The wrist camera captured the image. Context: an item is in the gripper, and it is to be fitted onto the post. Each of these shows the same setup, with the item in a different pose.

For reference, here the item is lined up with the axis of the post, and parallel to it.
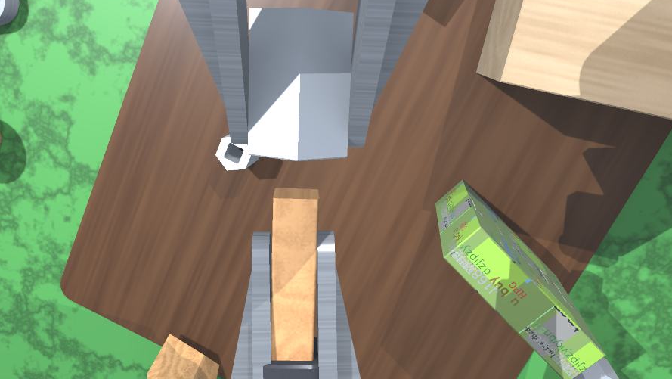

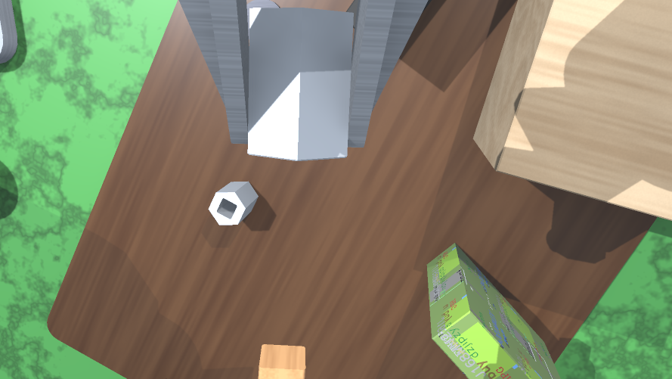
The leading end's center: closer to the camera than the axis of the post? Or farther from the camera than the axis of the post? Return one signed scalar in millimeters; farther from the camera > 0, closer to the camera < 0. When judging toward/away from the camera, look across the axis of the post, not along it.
7.0
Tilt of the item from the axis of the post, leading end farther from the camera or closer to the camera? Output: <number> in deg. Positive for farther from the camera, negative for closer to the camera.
0.0
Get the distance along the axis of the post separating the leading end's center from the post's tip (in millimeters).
42.7

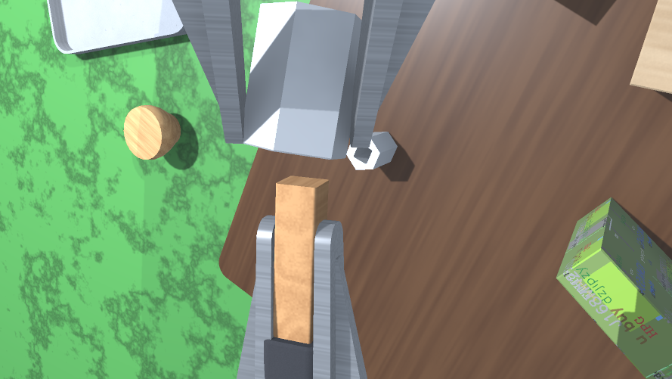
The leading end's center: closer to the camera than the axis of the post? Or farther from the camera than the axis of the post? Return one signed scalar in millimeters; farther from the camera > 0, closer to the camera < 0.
-6.3
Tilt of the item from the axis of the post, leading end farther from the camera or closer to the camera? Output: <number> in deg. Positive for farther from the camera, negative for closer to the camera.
-5.3
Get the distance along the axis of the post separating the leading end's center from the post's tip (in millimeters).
7.8

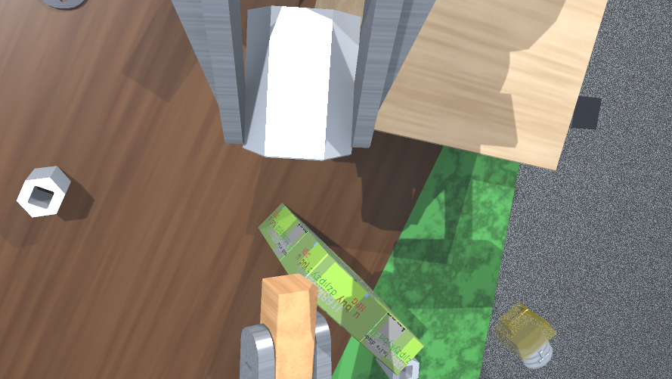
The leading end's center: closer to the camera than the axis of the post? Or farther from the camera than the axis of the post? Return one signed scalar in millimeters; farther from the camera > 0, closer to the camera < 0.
0.1
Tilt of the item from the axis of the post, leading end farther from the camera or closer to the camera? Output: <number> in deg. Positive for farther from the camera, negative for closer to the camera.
0.0
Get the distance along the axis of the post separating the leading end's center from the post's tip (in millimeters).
29.1

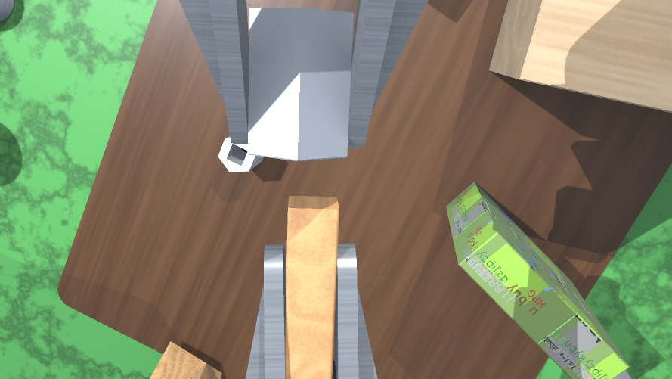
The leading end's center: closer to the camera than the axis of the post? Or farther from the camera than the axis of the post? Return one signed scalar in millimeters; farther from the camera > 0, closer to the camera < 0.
12.4
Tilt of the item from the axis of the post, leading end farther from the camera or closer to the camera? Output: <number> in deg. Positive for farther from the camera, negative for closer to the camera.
0.0
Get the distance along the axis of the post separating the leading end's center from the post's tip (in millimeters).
7.6

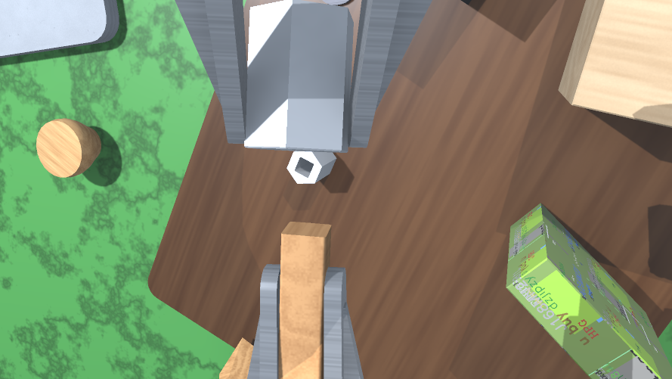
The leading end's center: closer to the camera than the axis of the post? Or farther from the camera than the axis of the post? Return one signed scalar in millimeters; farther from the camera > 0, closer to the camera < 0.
0.1
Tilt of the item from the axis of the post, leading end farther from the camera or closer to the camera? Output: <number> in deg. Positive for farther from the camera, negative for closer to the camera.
-10.0
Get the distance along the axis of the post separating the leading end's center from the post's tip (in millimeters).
17.0

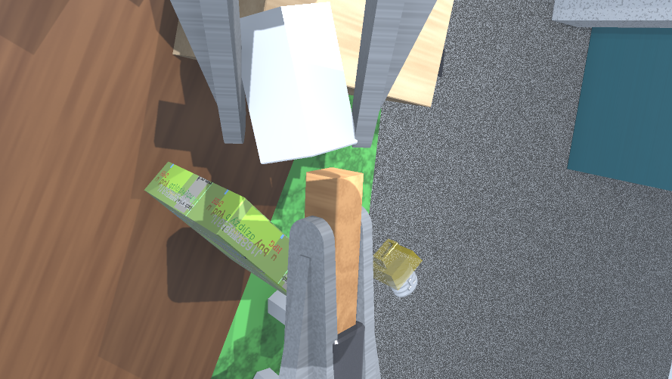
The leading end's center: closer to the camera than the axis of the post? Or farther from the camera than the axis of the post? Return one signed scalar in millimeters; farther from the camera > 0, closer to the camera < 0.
-5.7
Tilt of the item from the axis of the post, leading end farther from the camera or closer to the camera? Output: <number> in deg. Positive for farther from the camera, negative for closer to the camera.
-2.4
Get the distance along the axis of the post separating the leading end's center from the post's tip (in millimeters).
5.5

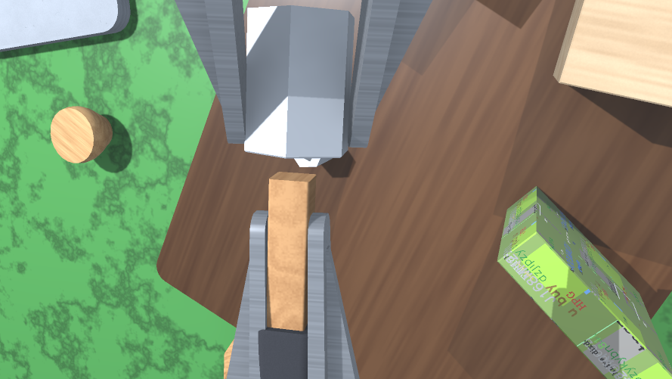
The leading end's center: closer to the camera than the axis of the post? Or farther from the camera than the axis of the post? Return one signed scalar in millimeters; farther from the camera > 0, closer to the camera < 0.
-12.3
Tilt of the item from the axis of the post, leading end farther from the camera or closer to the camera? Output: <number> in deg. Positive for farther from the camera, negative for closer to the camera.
-1.5
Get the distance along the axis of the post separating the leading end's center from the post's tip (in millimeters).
7.8
